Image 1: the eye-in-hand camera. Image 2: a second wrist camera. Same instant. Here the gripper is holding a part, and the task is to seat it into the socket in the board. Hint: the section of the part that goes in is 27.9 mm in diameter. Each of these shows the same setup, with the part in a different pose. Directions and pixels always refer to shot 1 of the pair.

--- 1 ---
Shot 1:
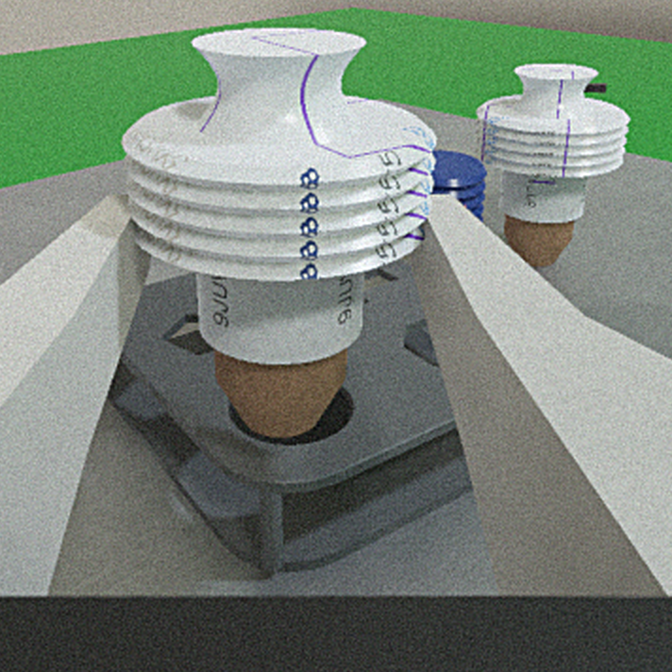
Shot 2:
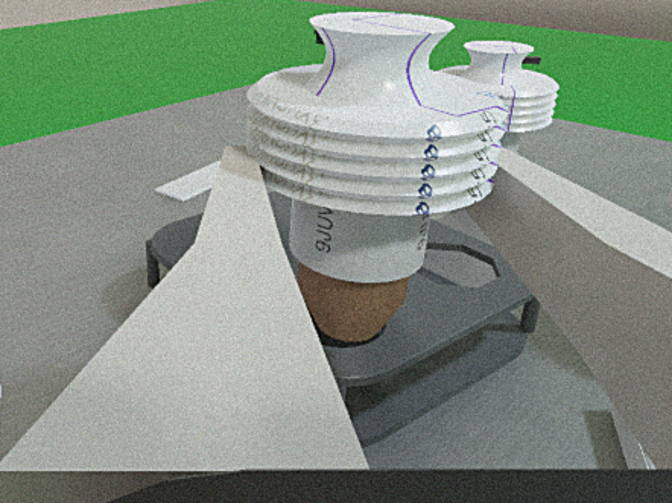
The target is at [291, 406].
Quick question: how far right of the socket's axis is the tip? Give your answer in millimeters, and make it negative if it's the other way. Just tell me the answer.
-2.4
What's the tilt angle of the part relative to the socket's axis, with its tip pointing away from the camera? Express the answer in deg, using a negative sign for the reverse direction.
0
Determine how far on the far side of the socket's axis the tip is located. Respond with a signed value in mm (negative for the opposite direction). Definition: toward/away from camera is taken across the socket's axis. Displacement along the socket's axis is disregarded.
-23.3
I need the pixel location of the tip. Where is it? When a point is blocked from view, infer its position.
[281, 414]
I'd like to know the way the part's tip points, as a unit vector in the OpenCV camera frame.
[0.00, 0.92, 0.40]

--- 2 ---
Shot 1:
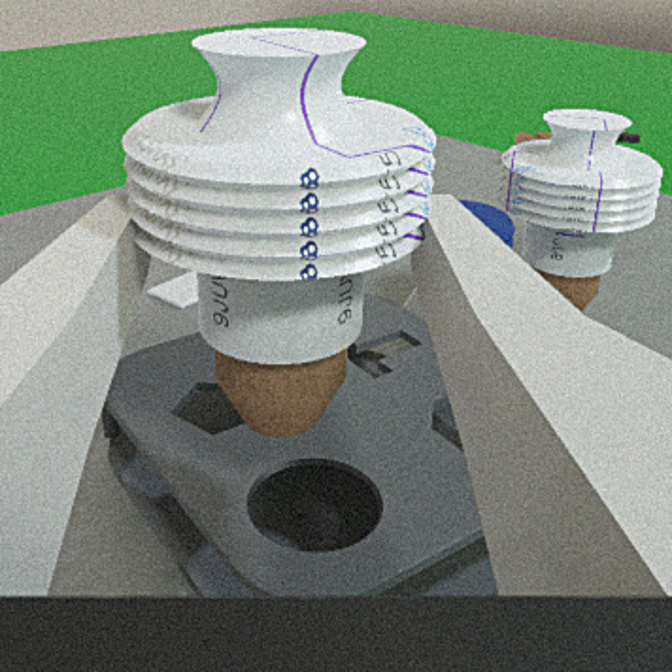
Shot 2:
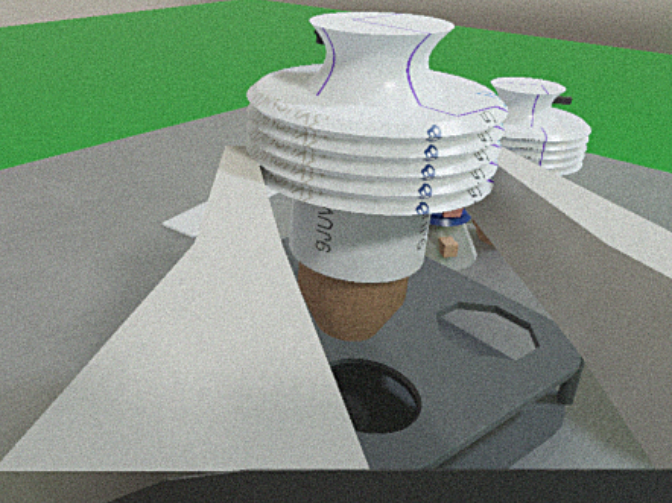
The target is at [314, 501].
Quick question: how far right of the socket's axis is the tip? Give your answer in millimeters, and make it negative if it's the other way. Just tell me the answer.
-7.6
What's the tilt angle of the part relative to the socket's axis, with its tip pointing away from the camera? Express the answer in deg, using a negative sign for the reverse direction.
0
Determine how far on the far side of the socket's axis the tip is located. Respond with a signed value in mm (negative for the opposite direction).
-1.4
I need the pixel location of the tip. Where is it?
[281, 414]
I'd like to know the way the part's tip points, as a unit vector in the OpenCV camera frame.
[0.00, 0.92, 0.40]

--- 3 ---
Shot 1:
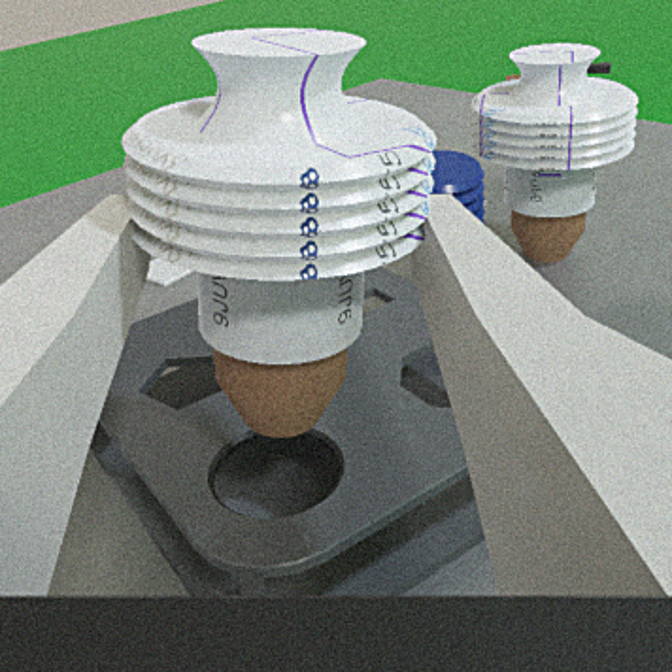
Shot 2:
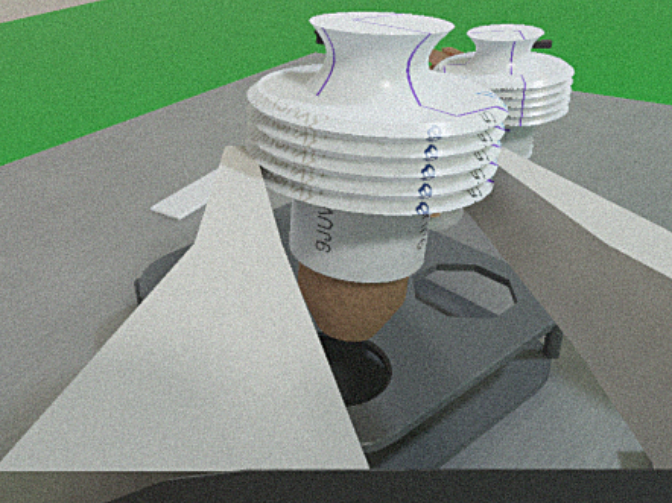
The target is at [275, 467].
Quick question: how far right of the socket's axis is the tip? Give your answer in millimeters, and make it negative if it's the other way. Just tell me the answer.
2.8
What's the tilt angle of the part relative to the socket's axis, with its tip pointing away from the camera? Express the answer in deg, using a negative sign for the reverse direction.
-2
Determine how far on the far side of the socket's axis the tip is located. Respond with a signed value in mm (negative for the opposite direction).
-2.9
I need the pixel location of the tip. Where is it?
[281, 414]
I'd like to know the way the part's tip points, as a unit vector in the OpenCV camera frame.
[0.00, 0.92, 0.40]

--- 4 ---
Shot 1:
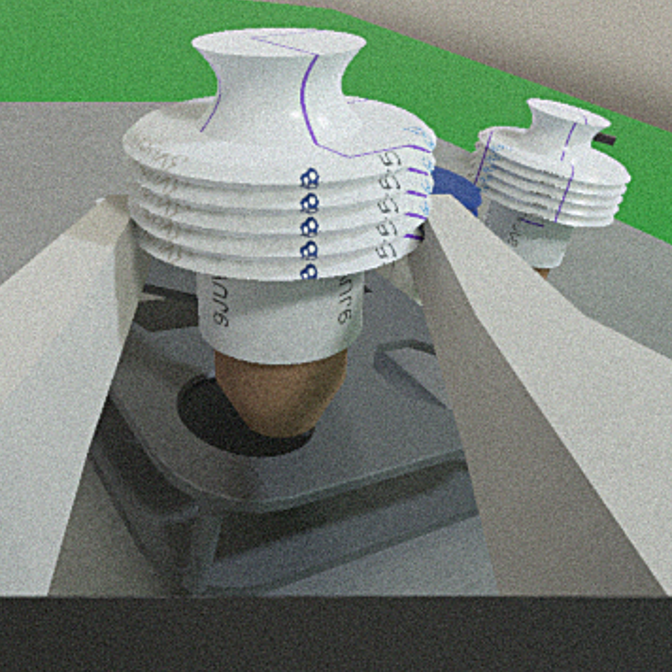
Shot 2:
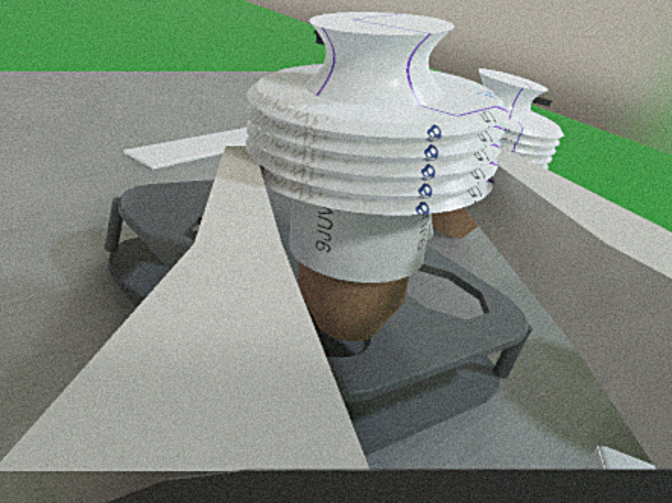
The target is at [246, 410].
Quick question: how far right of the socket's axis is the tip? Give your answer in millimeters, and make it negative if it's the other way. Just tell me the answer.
7.6
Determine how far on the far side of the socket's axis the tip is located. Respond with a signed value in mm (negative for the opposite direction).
-3.3
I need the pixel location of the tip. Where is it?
[281, 414]
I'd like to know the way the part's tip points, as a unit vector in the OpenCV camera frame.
[0.00, 0.92, 0.40]

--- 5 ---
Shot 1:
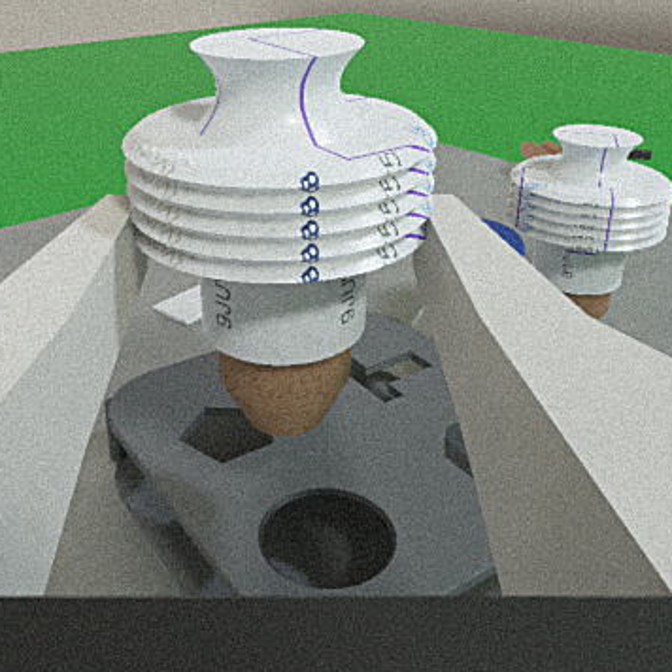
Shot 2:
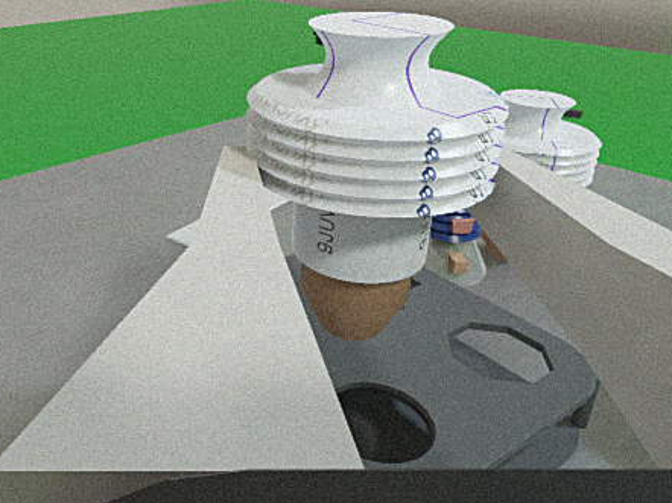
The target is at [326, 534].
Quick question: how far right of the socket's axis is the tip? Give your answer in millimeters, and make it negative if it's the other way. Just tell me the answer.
-9.4
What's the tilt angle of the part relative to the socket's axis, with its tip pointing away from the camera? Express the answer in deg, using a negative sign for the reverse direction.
1
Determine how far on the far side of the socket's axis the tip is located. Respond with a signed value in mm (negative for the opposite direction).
4.7
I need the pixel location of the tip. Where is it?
[285, 412]
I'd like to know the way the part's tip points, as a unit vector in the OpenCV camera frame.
[0.02, 0.91, 0.41]
